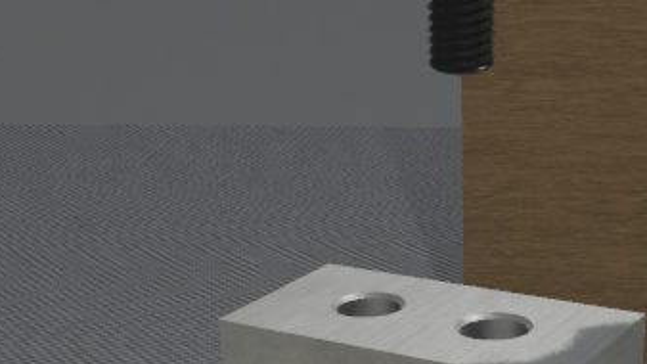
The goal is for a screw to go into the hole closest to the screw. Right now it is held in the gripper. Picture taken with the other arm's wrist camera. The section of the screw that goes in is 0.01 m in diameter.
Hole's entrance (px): (493, 326)
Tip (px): (461, 64)
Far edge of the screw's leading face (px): (461, 53)
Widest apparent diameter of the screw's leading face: 64 px
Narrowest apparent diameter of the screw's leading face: 22 px
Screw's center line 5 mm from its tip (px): (461, 30)
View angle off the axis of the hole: 70°
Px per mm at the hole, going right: 6.1
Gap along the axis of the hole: 41 mm
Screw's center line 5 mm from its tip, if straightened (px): (461, 28)
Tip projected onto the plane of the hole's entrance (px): (464, 325)

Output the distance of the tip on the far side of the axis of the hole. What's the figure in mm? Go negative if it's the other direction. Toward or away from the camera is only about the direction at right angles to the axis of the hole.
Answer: 0

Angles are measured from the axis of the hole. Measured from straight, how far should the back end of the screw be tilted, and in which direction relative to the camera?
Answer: 10°, away from the camera

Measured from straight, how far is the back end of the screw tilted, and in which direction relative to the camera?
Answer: 10°, toward the camera

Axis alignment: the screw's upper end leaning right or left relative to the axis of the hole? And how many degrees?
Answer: 0°
